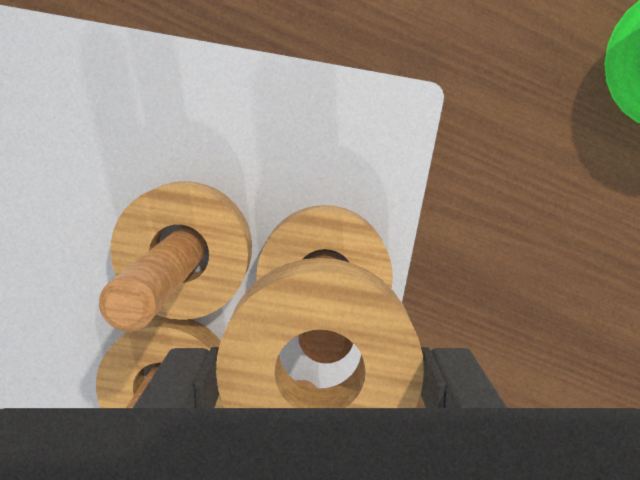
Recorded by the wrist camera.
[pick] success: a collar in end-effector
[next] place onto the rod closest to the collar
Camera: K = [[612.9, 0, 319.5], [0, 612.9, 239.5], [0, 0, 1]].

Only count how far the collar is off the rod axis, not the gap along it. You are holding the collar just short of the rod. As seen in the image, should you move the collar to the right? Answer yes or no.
Yes
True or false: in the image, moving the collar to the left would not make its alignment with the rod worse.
False
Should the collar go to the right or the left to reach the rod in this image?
The right
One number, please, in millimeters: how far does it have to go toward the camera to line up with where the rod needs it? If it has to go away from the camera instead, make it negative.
+1.8 mm
